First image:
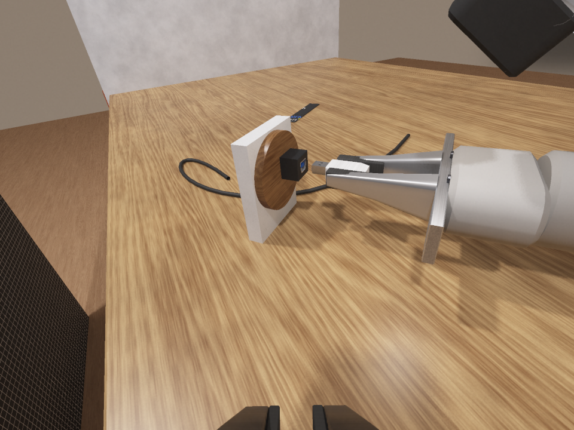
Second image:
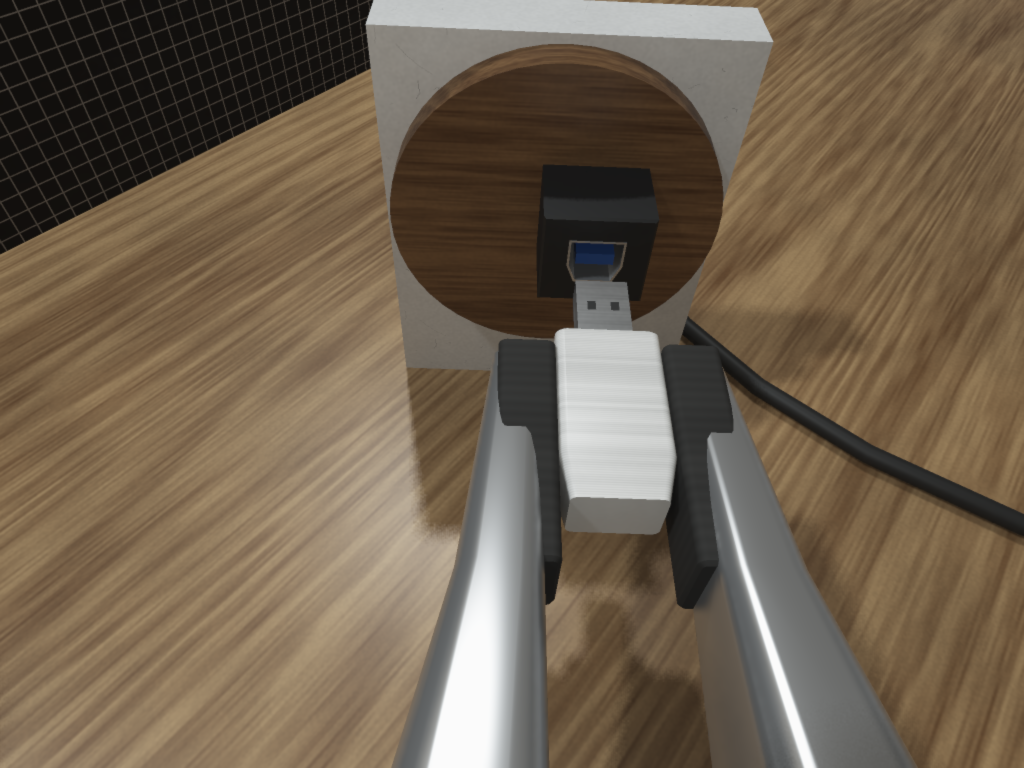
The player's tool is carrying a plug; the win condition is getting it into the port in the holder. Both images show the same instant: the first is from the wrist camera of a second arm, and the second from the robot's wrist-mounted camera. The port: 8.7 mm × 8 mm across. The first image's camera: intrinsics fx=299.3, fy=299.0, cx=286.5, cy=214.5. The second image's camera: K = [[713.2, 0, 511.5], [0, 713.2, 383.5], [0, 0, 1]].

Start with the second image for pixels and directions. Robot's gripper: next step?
It's lined up and straight, so slide it straight in.
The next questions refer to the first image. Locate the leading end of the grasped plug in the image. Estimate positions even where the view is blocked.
(313, 167)
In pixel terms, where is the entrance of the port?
(303, 165)
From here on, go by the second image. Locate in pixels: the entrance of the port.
(594, 262)
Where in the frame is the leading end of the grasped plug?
(598, 297)
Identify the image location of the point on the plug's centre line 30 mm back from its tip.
(611, 453)
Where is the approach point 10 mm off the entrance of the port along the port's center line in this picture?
(598, 303)
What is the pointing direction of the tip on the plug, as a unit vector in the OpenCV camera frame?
[0.02, -0.77, 0.64]
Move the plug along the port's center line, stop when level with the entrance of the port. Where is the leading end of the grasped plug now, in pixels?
(595, 263)
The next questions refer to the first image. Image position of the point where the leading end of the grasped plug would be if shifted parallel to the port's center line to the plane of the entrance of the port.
(303, 165)
